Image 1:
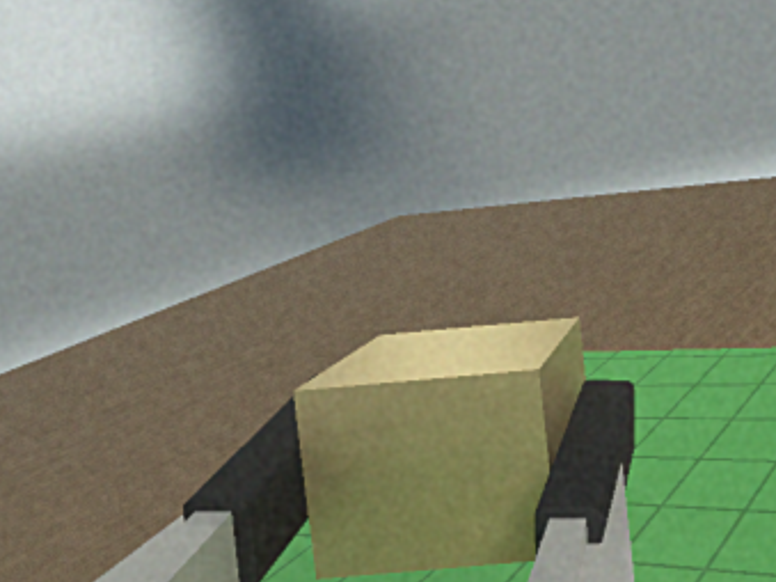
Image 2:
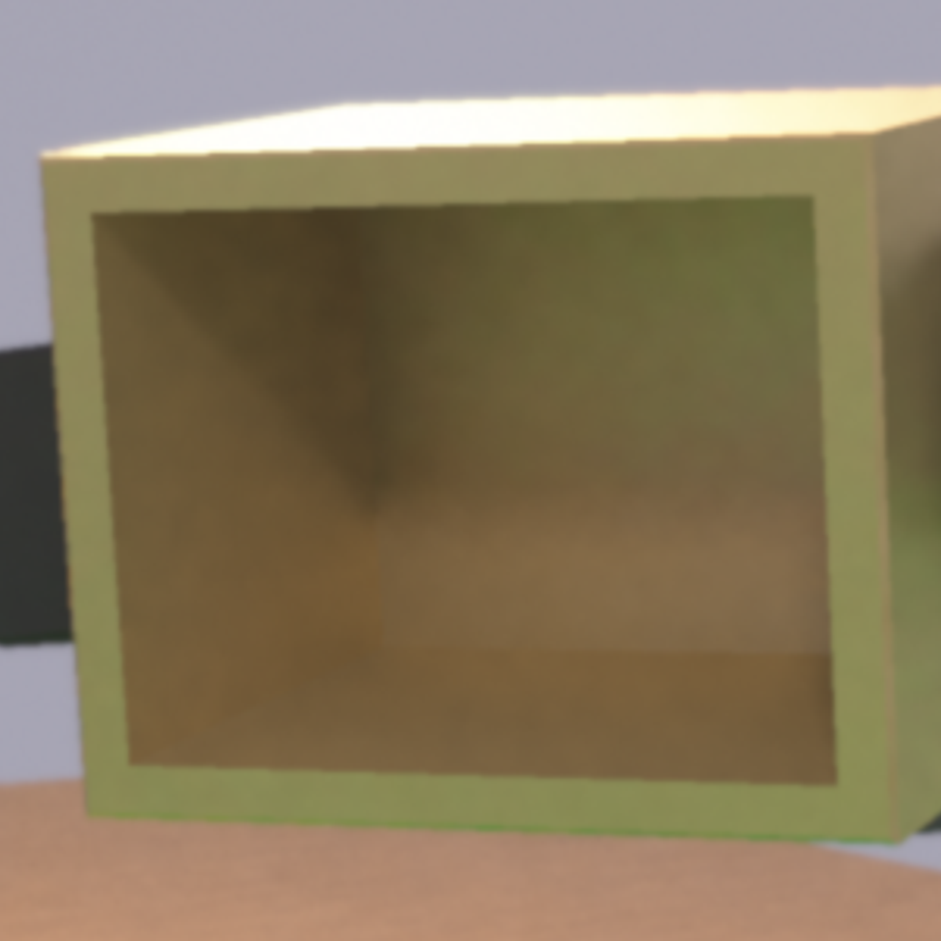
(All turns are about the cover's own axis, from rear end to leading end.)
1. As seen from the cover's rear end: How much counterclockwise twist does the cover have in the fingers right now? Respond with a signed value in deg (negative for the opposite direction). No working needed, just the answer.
6.3
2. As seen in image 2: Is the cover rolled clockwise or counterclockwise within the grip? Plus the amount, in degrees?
Clockwise, 6.3 degrees
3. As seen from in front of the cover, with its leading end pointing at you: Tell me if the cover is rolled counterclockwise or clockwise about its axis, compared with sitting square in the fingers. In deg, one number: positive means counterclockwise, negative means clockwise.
-6.3
